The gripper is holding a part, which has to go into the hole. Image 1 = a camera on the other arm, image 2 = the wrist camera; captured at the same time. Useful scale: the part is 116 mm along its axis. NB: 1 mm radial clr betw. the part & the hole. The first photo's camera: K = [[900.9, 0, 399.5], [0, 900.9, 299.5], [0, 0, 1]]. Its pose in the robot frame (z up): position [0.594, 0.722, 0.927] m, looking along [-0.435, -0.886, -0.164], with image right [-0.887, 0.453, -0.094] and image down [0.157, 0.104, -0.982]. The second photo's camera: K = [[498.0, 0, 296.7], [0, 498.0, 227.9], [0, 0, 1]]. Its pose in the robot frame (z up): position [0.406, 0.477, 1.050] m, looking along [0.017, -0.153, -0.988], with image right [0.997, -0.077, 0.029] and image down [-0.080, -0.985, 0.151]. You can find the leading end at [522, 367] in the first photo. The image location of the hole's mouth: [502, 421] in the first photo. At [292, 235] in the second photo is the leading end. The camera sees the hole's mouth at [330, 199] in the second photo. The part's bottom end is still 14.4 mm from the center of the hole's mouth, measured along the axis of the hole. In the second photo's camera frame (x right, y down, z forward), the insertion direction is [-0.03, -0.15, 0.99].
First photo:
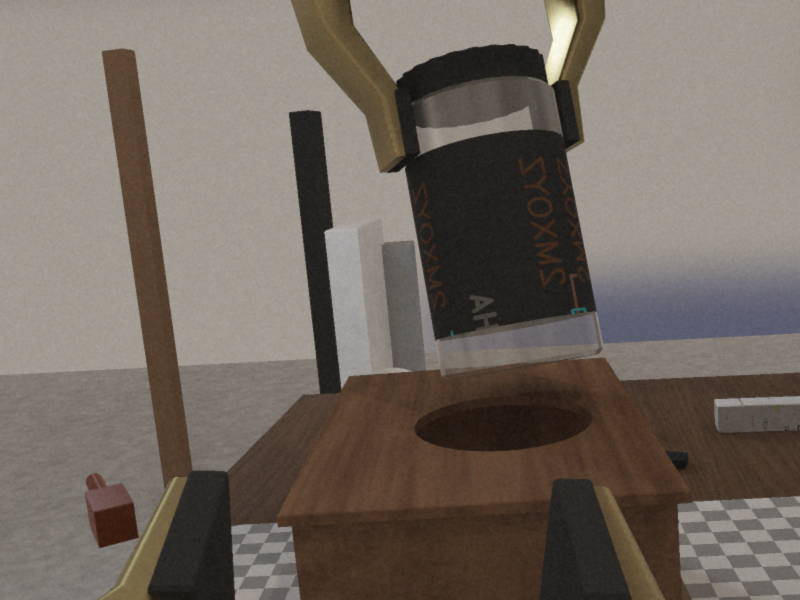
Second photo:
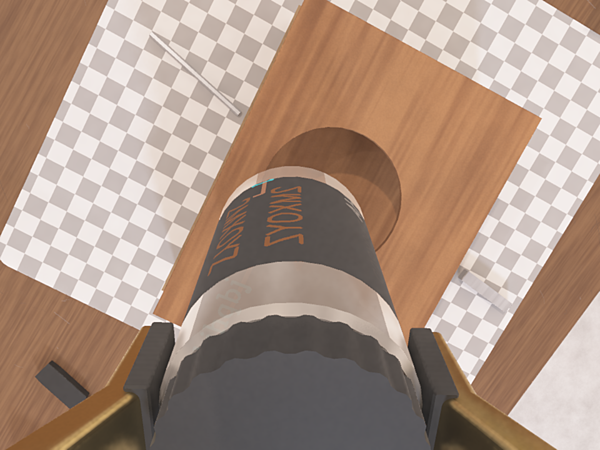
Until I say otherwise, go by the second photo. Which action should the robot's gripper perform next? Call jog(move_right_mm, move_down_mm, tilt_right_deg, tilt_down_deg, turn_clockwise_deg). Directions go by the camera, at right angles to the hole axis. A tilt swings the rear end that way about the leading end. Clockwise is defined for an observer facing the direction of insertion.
jog(17.8, -13.8, 1, -15, 0)
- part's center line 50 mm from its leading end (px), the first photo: [498, 239]
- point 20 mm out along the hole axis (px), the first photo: [497, 367]
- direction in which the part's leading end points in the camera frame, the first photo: [0.17, 0.98, -0.09]
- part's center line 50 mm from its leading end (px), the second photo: [291, 297]
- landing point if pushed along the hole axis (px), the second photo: [291, 230]
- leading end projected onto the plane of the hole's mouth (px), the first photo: [525, 403]

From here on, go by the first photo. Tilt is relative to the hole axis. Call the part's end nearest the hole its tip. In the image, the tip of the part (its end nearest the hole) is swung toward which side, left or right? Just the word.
right

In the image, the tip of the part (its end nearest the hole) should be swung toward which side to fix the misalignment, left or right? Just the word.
left
